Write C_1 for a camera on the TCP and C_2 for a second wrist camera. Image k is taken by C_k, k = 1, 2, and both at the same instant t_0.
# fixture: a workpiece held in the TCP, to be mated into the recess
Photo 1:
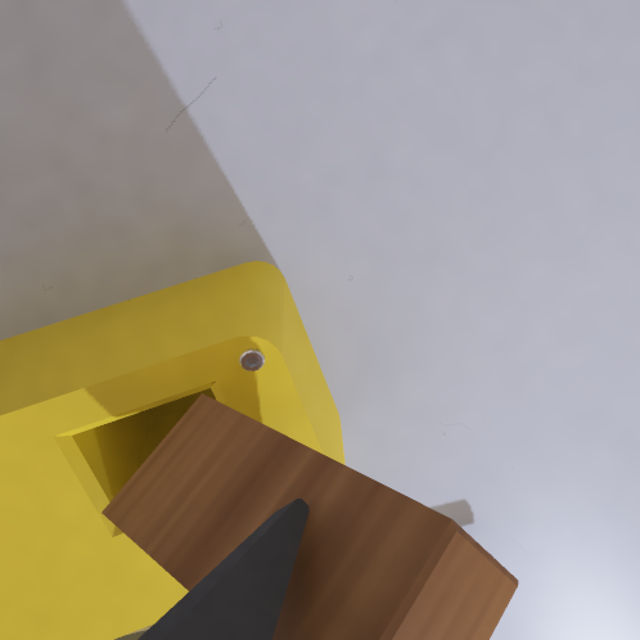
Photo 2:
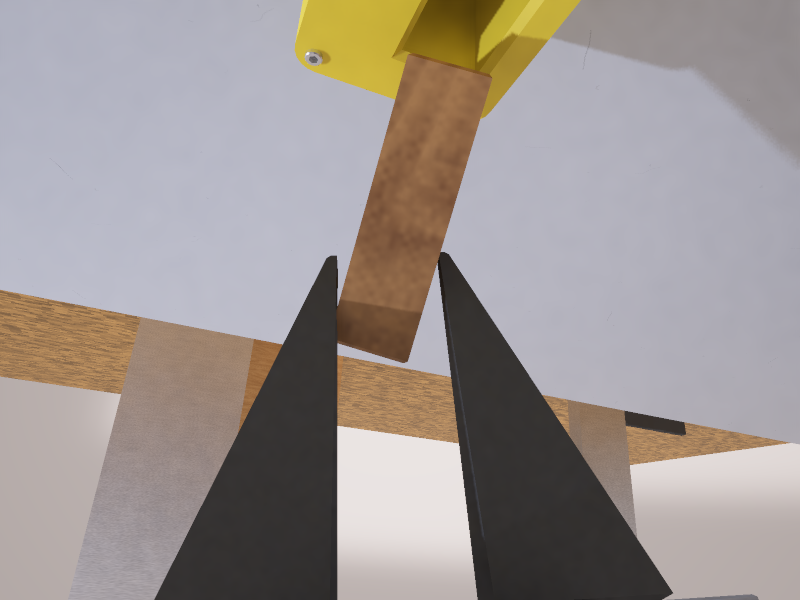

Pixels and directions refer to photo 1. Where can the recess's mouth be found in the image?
[163, 460]
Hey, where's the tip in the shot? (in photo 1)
[190, 475]
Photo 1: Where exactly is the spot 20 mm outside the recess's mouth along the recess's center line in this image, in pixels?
[145, 524]
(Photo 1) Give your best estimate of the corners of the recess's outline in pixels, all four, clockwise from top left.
[68, 441], [209, 392], [250, 477], [118, 526]
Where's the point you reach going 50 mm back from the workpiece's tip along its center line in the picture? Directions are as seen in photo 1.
[345, 580]
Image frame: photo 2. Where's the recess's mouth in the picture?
[463, 30]
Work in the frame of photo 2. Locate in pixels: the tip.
[450, 77]
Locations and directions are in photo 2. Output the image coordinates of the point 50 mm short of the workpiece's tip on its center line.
[395, 268]
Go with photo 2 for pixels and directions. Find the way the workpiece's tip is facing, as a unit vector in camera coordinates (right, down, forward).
[0.28, -0.95, -0.13]
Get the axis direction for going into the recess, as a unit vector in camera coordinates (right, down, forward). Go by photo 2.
[0.06, -0.91, 0.40]
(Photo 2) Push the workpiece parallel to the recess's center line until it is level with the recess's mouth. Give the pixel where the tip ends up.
[451, 50]
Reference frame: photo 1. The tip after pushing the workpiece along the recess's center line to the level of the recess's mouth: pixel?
[195, 448]
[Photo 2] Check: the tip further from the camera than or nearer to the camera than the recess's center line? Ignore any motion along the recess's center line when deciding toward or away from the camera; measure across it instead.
further
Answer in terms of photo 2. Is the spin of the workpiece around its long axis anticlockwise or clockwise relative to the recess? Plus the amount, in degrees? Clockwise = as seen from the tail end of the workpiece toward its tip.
anticlockwise, 21 degrees
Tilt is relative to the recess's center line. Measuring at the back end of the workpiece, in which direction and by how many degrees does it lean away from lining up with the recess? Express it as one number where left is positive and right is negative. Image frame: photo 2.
+16°
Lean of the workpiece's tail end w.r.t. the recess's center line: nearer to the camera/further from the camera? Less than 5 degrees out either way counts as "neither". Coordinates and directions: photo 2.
further
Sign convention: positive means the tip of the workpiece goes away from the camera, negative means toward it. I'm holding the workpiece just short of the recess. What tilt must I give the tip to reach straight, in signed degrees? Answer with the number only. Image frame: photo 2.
30
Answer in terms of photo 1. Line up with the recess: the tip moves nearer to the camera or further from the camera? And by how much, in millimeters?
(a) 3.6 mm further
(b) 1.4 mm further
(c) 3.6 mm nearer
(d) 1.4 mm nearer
a
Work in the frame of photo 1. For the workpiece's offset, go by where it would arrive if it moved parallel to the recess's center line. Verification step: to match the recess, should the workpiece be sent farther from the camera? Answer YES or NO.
YES
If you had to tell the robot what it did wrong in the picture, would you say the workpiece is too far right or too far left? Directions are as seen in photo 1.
I'd say it's too far right.
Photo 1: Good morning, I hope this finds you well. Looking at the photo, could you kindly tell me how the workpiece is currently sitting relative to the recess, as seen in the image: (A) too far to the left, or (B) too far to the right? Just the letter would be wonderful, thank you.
B
